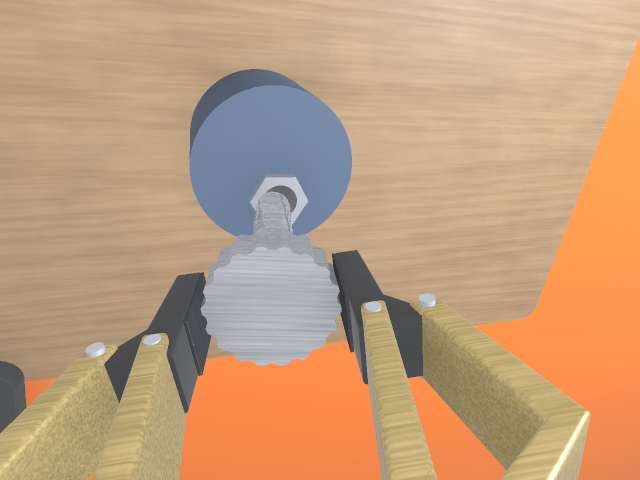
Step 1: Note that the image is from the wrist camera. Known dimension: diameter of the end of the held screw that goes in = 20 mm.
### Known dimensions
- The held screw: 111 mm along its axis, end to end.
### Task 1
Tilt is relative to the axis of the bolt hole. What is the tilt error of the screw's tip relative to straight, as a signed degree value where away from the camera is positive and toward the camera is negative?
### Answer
+8.4°
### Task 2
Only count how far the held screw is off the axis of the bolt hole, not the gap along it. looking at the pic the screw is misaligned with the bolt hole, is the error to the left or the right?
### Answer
to the left
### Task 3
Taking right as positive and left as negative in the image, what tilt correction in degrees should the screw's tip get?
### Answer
-6.9°
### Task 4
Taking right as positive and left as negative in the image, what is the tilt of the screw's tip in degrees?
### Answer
6.9°
